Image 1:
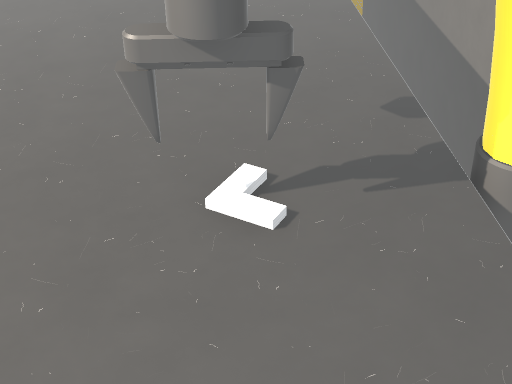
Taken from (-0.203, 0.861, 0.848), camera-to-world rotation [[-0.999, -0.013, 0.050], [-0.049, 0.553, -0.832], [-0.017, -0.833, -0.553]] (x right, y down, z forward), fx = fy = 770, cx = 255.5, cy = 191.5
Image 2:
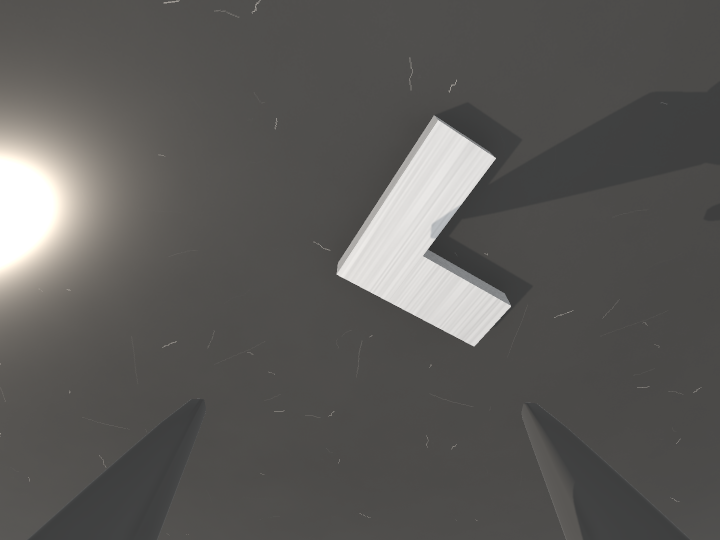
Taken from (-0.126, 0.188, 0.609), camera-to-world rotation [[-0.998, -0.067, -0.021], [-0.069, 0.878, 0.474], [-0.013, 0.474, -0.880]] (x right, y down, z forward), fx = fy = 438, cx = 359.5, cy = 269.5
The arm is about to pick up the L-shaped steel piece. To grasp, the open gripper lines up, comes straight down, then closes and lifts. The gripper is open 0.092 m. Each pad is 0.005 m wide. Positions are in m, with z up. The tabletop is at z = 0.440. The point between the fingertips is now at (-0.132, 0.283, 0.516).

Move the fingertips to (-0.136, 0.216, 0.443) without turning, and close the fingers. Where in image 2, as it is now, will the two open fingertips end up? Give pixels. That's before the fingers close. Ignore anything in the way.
(262, 122) and (514, 123)

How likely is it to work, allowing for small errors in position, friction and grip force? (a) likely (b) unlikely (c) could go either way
b

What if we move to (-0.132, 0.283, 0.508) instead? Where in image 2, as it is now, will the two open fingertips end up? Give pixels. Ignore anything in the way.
(214, 383) and (513, 387)

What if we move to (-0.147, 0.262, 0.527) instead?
(242, 378) and (614, 382)

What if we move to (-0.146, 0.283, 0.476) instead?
(276, 325) and (523, 328)

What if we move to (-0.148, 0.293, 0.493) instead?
(273, 379) and (537, 382)

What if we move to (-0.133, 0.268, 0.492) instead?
(225, 316) and (510, 319)
